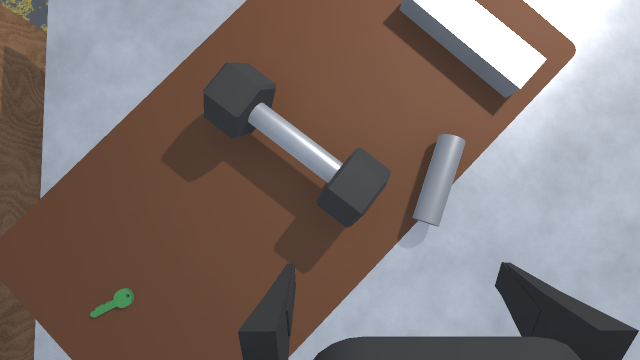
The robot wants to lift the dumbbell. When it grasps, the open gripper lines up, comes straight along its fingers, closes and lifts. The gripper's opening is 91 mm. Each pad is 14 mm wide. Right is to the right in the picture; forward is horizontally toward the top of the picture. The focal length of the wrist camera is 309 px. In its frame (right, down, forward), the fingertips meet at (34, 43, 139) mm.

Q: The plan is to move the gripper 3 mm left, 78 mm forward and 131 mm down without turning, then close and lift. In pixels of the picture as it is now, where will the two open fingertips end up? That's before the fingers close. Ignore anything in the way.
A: (306, 154) and (408, 153)

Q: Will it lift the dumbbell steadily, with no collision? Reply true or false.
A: false

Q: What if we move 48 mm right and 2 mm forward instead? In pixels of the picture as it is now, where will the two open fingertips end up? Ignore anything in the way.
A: (402, 271) and (606, 270)

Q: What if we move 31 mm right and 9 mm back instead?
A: (363, 295) and (568, 294)

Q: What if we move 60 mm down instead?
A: (304, 254) and (446, 253)

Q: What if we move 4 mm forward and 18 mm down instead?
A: (298, 259) and (478, 258)
